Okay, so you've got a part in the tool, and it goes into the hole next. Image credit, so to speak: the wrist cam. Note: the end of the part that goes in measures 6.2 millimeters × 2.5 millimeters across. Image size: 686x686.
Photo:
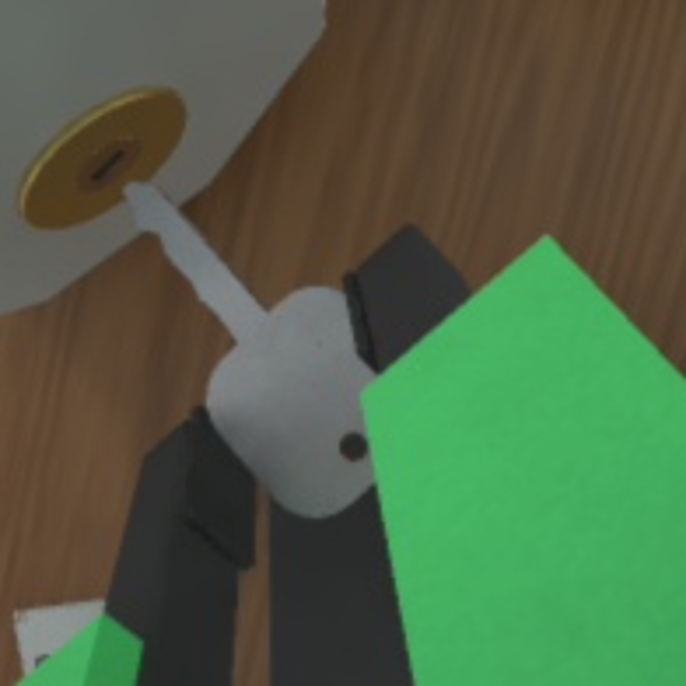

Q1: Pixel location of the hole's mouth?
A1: (108, 165)
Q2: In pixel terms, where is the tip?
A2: (130, 187)
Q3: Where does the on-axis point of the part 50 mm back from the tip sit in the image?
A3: (358, 447)
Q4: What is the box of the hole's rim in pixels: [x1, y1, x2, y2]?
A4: [89, 149, 126, 180]
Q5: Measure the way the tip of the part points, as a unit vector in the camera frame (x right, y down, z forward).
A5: [-0.66, -0.74, 0.16]
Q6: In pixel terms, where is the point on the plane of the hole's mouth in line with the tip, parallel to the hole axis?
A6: (97, 146)
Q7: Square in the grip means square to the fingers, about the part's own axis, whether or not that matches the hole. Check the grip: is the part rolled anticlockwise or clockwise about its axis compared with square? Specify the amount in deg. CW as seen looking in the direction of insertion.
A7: Unclear from this view: somewhere between 28 degrees clockwise and 11 degrees anticlockwise. I'd look again from closer, or from another side.
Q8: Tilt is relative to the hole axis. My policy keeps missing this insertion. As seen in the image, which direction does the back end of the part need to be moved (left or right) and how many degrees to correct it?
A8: Left, 2 degrees
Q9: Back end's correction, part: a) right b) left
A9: b
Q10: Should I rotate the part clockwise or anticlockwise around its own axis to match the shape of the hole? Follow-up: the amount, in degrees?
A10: Can't tell exactly from this view: probably between 27 degrees clockwise and 11 degrees anticlockwise. A closer look or another angle would help.
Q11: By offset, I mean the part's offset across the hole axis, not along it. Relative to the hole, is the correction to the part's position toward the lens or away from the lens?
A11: Away from the lens
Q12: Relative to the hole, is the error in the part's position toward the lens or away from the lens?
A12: Toward the lens
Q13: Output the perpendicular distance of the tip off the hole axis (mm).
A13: 7.1 mm
